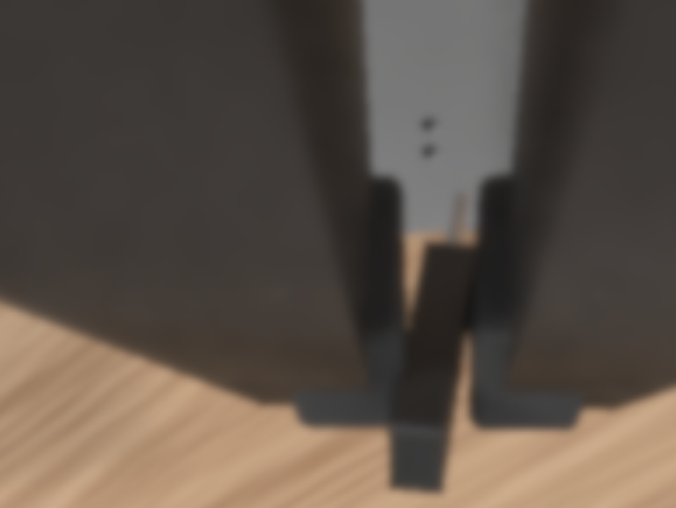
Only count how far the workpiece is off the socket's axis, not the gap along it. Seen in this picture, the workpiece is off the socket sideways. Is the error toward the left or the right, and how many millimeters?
Toward the right, 2.2 mm
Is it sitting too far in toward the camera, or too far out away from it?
Too far in toward the camera
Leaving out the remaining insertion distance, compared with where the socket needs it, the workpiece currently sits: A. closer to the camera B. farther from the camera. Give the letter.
A
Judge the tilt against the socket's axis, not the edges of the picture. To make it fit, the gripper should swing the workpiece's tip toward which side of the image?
Left
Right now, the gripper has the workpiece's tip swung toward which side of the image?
Right
